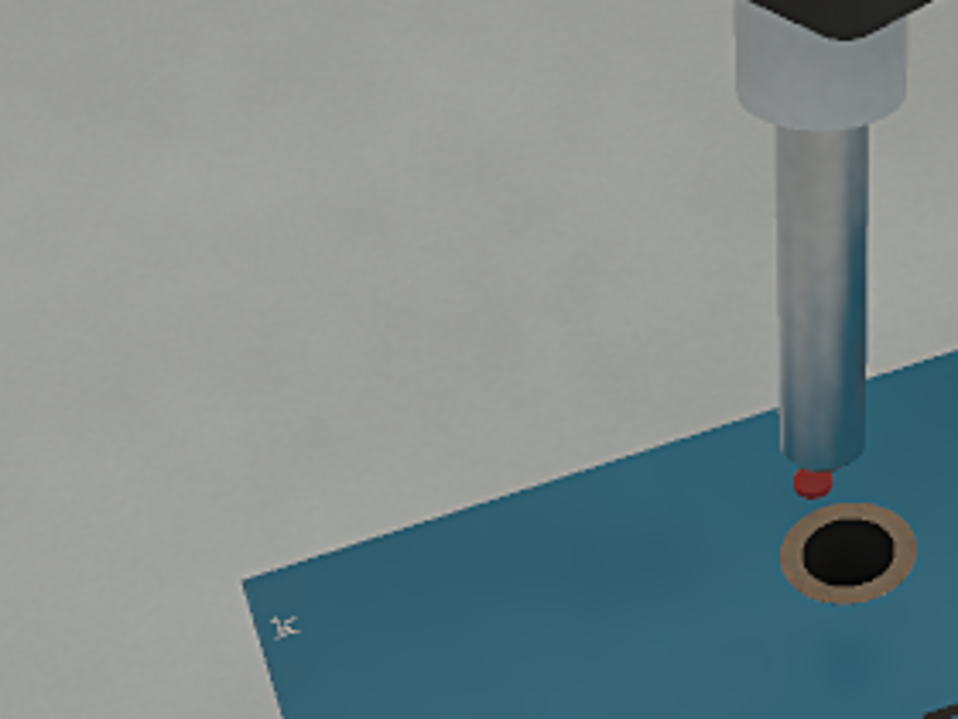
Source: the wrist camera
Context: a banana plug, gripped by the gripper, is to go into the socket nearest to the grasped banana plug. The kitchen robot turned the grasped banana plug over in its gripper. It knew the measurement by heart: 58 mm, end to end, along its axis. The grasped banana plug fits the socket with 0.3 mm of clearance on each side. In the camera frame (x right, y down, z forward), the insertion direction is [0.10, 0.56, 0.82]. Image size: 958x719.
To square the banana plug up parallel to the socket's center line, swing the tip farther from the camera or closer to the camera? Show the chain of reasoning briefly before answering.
If it were straight, the banana plug would be seen about 46° from end-on
It's seen about 56° from end-on
Its top leans 56 - 46 = 10° farther from the camera, so its tip points closer to the camera
Answer: Farther

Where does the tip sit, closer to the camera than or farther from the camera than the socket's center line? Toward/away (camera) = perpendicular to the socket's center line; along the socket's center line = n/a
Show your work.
Tip at (822, 455), socket at (848, 552)
Gap along the axis ≈ 7.5 mm
Pushed straight in, it lands at (835, 565)
Its miss has a component of 10.9 px closer to the camera
Scale that way ≈ 14.88 px/mm
Offset = 10.9 / 14.88 = 0.7 mm
Answer: Closer

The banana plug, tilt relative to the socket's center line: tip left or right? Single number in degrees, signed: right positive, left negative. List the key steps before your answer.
Tip at (822, 455)
10 mm back along its center line: (822, 263)
If it were straight, that would be at (802, 288)
The difference has a component of 22.3 px right
At about 22.95 px/mm, that's 22.3 / 22.95 = 1.0 mm
Its top leans asin(1.0 / 10) = 6° that way, so its tip points left
Answer: -6

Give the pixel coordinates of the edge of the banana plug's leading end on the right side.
(852, 454)

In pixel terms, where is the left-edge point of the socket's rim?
(801, 558)

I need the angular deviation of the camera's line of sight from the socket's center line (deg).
44
